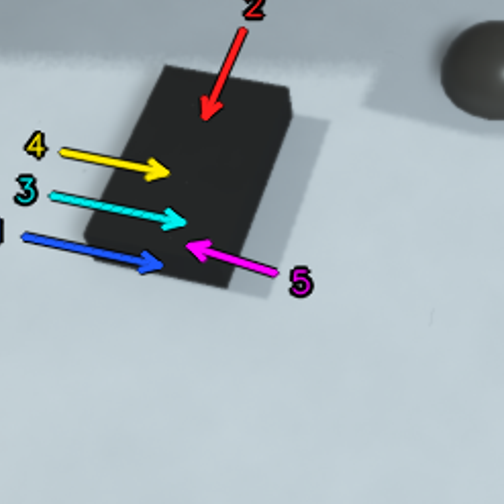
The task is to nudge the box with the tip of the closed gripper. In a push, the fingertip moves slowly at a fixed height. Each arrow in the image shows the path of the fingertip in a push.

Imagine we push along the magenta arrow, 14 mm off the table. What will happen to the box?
It slides, and turns clockwise by about 20° (seen from above).
